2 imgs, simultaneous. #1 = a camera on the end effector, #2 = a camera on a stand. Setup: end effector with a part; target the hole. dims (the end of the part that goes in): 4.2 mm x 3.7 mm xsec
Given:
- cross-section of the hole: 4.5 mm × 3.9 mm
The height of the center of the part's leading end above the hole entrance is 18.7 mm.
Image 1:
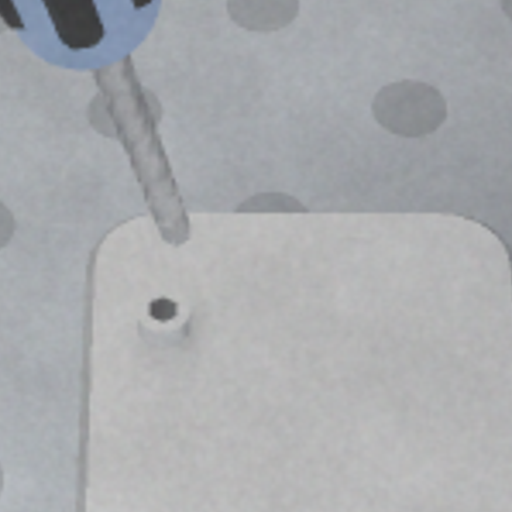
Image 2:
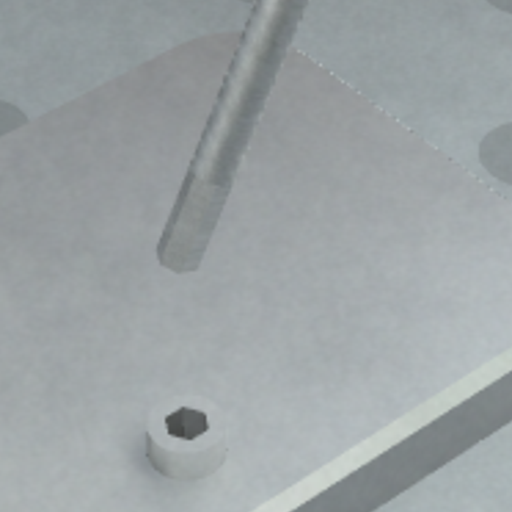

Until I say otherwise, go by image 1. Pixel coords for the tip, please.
(176, 232)
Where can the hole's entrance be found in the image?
(162, 309)
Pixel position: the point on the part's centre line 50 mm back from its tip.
(126, 103)
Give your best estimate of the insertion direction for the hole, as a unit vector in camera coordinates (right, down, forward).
[0.00, 0.54, 0.84]
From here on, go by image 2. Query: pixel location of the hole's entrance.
(186, 423)
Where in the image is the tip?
(175, 262)
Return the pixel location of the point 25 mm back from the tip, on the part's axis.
(270, 29)
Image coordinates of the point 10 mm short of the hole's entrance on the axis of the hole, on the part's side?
(184, 348)
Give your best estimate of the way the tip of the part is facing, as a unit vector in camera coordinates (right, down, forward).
[-0.34, 0.78, 0.52]
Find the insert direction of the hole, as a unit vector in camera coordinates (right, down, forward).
[0.01, 0.72, 0.69]
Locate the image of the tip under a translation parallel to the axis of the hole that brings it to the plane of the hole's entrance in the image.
(180, 406)
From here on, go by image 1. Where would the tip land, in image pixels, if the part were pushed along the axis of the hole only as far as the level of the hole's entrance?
(178, 314)
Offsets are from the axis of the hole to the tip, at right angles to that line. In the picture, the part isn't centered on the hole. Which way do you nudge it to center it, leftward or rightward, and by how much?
Leftward, 2.1 mm
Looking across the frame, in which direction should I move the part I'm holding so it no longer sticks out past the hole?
To the left.
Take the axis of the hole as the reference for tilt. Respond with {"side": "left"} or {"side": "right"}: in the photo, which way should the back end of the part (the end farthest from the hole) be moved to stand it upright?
{"side": "right"}
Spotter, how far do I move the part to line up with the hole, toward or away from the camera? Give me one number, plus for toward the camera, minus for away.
-1.0 mm
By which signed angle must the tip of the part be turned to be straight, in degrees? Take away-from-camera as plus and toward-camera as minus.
-22°
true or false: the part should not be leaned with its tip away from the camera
true
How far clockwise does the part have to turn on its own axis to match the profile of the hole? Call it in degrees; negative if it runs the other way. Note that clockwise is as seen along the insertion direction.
0
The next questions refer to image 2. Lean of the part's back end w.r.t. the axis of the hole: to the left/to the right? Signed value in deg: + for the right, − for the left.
21
